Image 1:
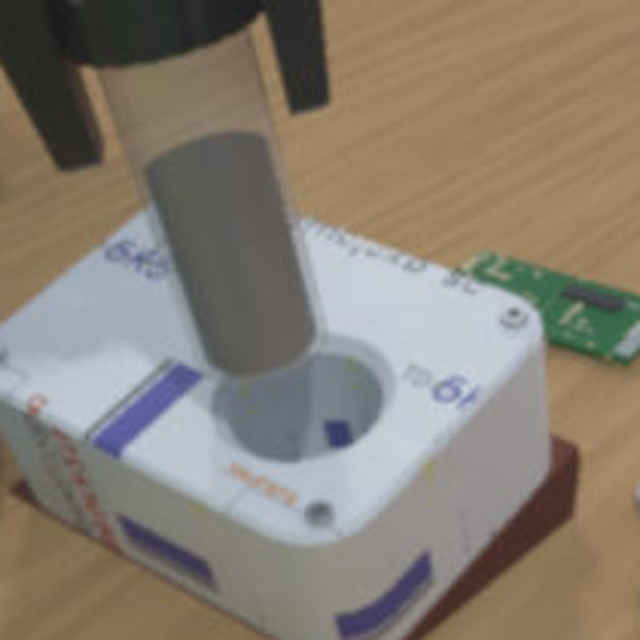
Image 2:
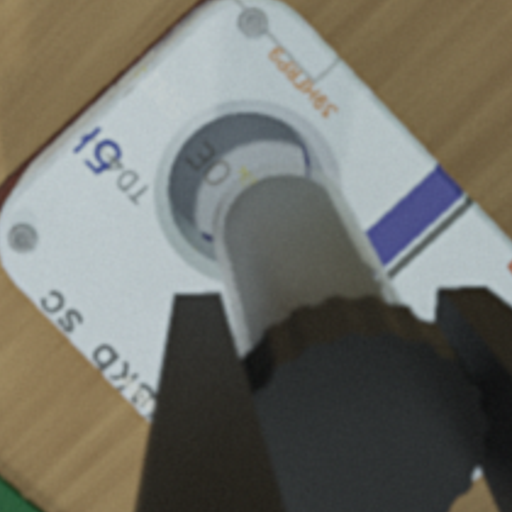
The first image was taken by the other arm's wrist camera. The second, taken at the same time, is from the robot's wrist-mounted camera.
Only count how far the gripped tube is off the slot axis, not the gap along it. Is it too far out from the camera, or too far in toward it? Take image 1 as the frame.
Too far out from the camera, 3 mm.
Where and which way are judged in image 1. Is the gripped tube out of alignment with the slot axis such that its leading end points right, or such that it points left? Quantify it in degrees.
1° right
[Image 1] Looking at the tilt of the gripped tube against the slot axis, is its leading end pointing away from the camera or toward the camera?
Toward
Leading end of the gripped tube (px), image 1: (264, 354)
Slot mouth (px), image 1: (302, 395)
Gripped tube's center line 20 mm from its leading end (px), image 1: (222, 212)
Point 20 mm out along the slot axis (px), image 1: (271, 275)
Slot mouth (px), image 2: (247, 193)
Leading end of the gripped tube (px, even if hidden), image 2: (280, 223)
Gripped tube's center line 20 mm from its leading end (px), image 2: (307, 295)
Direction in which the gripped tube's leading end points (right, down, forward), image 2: [-0.02, -0.29, 0.96]
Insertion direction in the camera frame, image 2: [0.01, -0.07, 1.00]
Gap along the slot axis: 6 mm
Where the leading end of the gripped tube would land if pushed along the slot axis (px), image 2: (275, 215)
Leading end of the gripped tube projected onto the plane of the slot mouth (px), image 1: (273, 386)
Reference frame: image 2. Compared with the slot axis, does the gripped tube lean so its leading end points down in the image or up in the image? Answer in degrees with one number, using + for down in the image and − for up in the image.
-13
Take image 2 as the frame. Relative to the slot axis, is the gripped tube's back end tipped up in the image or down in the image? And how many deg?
13° down
